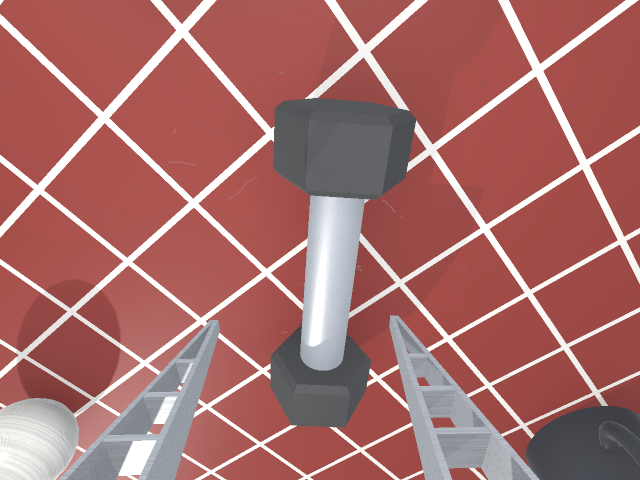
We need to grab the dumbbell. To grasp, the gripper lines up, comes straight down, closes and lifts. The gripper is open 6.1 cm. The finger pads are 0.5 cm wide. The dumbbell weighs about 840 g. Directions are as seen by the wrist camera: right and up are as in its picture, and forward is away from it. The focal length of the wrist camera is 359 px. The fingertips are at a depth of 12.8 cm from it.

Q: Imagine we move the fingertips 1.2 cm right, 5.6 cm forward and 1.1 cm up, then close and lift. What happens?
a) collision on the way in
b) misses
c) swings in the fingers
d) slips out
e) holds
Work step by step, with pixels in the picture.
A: Open fingertips: (273, 278) and (392, 275)
Their height above the table: 1.9 cm
Way in: clear.
The fingers overlap it by 1.8 cm from their tips.
Width at the pads: 2.4 cm
Once gripped, the pads press on it about 5° from head-on.
Weight: about 840 g
Center of mass: (329, 278), 0.3 cm horizontally from the middle of where it's gripped
The pads can hold that.
Answer: e
